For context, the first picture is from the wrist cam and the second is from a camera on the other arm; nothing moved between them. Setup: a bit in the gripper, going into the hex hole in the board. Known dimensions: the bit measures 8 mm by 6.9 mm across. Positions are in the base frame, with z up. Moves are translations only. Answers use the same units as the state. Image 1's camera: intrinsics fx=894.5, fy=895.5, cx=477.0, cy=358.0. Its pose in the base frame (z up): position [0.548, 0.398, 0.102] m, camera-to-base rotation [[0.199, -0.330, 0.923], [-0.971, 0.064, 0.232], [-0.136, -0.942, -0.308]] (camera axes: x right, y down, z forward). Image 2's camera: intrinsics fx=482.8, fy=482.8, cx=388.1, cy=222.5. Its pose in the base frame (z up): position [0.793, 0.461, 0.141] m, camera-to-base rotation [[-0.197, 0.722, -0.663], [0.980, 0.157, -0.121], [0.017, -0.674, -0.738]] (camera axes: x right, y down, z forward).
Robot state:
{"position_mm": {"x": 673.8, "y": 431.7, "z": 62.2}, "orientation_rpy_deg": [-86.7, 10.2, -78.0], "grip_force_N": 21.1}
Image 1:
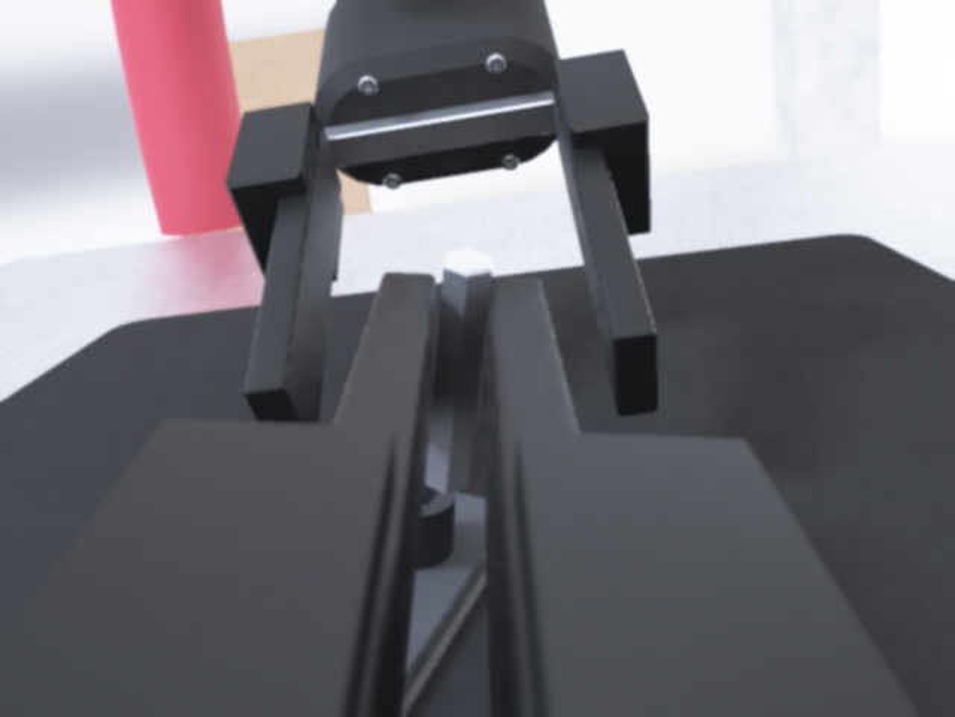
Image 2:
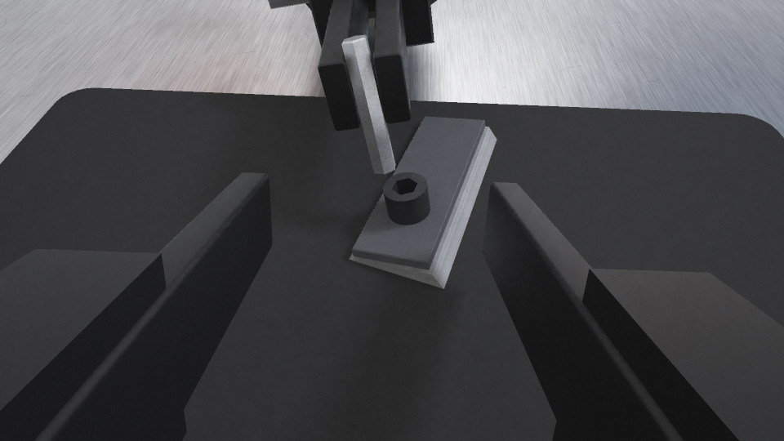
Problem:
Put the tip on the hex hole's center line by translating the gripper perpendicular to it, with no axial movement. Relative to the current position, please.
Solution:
{"x": 2.2, "y": 6.1, "z": 1.2}
